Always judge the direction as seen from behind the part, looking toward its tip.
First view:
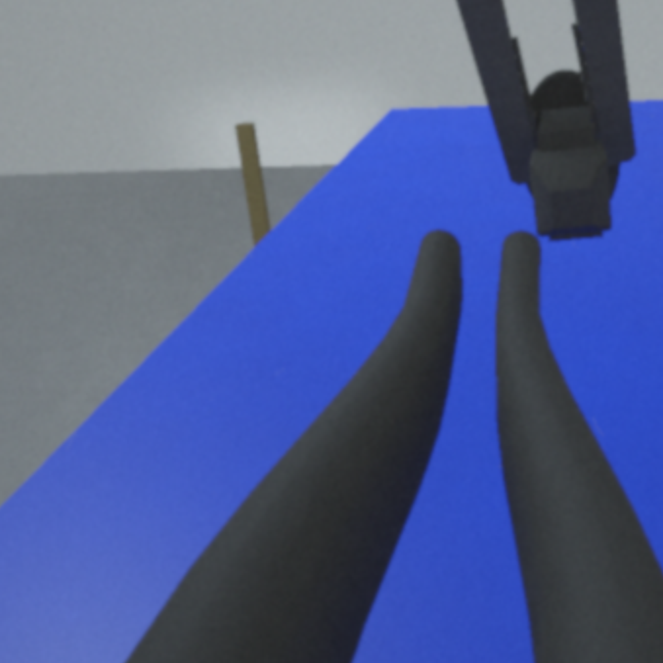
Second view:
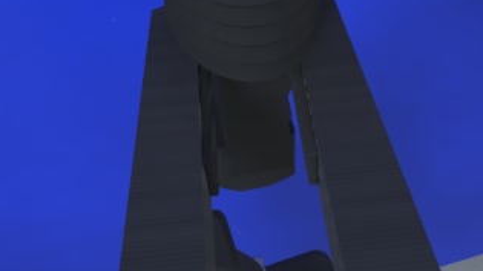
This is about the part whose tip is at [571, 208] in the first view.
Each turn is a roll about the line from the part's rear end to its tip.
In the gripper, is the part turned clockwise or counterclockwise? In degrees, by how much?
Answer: counterclockwise, 7 deg
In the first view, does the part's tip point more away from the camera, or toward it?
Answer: toward
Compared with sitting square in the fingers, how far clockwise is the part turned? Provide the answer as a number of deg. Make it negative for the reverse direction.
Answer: -7
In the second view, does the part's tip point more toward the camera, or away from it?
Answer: away
